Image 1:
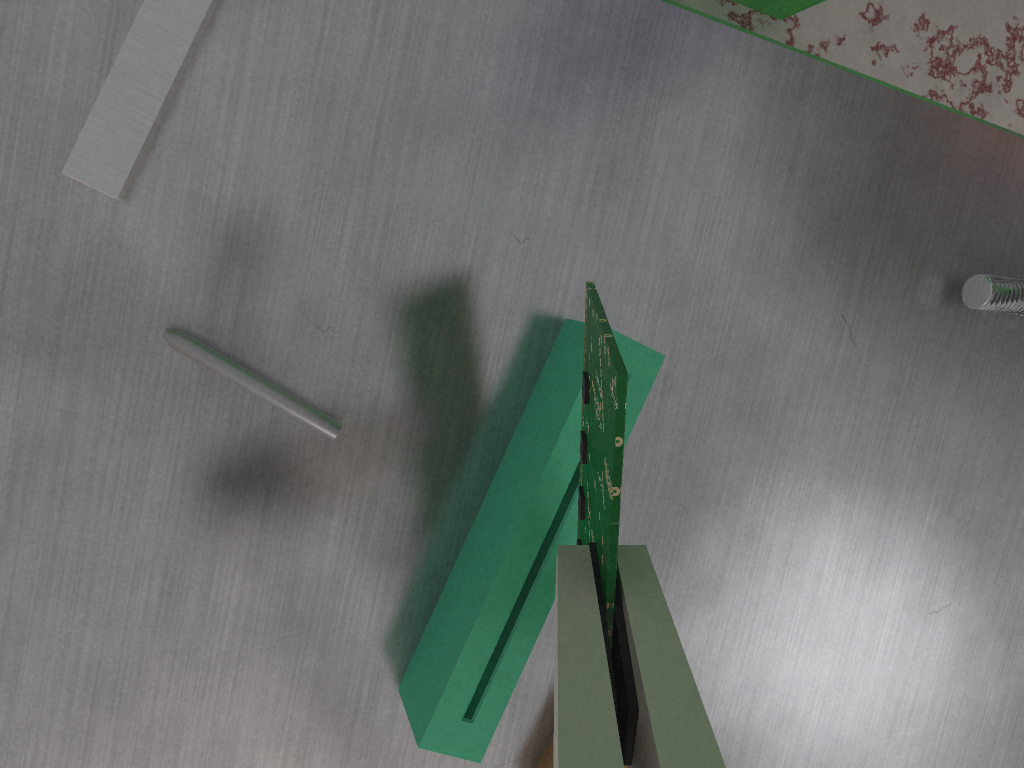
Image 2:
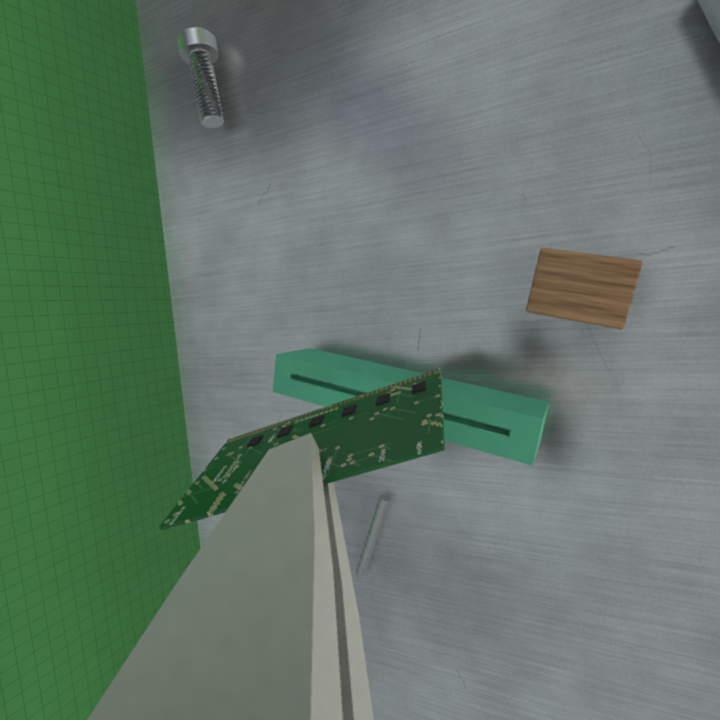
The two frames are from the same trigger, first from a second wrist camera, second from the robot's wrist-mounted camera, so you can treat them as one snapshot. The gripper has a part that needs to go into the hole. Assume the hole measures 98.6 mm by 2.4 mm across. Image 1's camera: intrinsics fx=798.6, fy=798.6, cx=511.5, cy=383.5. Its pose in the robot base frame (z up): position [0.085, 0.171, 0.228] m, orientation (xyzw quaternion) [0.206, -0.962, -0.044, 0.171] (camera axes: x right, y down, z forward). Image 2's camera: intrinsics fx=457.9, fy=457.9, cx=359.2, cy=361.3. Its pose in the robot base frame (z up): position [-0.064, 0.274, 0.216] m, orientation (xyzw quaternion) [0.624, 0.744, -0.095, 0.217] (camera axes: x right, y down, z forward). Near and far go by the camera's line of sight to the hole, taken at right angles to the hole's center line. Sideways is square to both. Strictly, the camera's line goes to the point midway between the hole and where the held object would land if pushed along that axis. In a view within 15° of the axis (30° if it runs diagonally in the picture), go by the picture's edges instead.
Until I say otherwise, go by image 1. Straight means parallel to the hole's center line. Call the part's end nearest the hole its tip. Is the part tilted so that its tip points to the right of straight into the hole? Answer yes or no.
yes
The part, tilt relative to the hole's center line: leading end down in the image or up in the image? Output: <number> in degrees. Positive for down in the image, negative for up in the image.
-12
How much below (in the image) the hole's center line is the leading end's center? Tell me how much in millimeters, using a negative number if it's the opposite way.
-21
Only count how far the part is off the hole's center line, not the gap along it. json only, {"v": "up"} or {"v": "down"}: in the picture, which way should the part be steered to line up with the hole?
{"v": "down"}
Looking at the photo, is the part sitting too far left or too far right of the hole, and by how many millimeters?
Too far right, 5 mm
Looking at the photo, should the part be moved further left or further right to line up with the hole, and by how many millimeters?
Further left, 5 mm
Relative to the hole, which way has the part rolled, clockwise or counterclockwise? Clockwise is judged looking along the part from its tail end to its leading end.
counterclockwise
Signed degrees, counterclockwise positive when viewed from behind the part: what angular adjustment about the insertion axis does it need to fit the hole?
-28
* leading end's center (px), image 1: (582,479)
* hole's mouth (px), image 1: (546,547)
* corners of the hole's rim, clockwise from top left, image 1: (618,378), (626,381), (474,714), (466,712)
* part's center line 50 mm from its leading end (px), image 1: (604,610)
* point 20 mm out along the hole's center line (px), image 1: (576,577)
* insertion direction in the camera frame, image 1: [-0.31, -0.16, 0.94]
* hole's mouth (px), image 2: (387,401)
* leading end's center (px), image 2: (327,407)
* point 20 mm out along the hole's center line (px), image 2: (366,412)
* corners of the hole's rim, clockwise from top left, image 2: (293,374), (504,429), (503,435), (292,379)
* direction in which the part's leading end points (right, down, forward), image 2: [0.14, -0.36, 0.92]
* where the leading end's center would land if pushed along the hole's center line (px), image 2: (341,401)
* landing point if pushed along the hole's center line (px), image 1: (563,466)
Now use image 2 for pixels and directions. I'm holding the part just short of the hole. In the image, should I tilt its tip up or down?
Down
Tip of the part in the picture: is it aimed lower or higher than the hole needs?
higher
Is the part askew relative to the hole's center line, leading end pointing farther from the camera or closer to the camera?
farther
